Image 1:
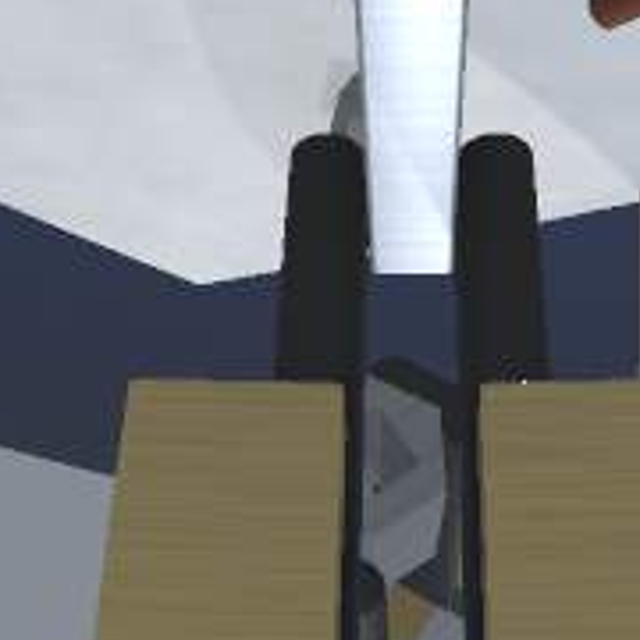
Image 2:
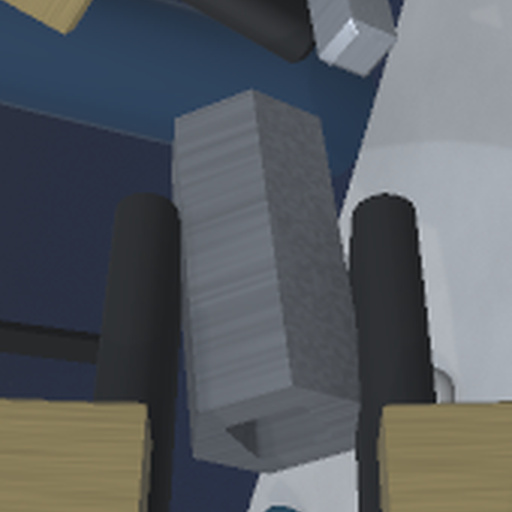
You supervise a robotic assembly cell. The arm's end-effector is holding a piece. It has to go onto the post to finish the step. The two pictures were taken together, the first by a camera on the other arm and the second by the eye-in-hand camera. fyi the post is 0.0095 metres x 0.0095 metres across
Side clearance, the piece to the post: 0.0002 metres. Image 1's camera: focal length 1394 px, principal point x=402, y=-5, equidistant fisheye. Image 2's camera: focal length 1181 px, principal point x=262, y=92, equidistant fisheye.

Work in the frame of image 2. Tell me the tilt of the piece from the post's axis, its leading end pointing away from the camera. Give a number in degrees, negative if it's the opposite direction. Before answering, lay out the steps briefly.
If it were straight, the piece would be seen about 48° from end-on
It's seen about 49° from end-on
Its rear end leans 49 - 48 = 1° away from the camera, so its leading end points towards the camera
Answer: -1

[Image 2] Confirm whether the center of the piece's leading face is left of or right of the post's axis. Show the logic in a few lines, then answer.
Leading end at x=244, y=144, post at x=360, y=55
Gap along the axis ≈ 21.9 mm
Pushed straight on, it lands at x=231, y=37
Its miss has a component of 123.6 px left
Scale that way ≈ 6.51 px/mm
Offset = 123.6 / 6.51 = 19.0 mm
Answer: Left

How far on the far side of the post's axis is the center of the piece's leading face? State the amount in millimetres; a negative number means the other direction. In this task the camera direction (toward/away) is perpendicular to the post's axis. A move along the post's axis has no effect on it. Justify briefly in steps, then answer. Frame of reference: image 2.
Image 2: leading end at x=244, y=144, post at x=360, y=55
Image 1: leading end at x=366, y=453, post at x=411, y=242
Let g be the gap along the axis, d the offset away from image 2's camera, and s the offset to the right in image 2
s ≈ -19.0 mm
In image 2 it looks 8.4 mm out along the axis: 0.7 g + 0.71 d + 0.05 s = 8.4
In image 1 it looks 27.3 mm out along the axis: 0.42 g - 0.58 d - 0.7 s = 27.3
Solving: g = 21.8 mm, d = -8.3 mm
Answer: -8.3

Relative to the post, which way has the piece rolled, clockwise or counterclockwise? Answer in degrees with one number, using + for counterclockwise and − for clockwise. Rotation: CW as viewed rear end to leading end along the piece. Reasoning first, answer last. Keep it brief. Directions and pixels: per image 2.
Across its leading end, its midline runs from x=175, y=169 to x=314, y=117
Matched to the post, that would run from x=206, y=188 to x=285, y=96
So it's rolled about 34° clockwise
Answer: -34
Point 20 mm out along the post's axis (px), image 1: x=411, y=305
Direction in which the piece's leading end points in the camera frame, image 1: [0.01, -0.56, -0.83]
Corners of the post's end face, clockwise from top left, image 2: x=353, y=30, x=394, y=47, x=366, y=79, x=325, y=63
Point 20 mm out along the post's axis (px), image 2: x=381, y=150
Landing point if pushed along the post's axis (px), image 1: x=361, y=400

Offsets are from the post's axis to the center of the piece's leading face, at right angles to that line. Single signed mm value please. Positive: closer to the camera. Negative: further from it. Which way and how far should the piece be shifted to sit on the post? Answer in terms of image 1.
-19.6

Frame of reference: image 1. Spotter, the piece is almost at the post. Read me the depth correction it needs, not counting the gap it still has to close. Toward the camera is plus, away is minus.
-19.6 mm
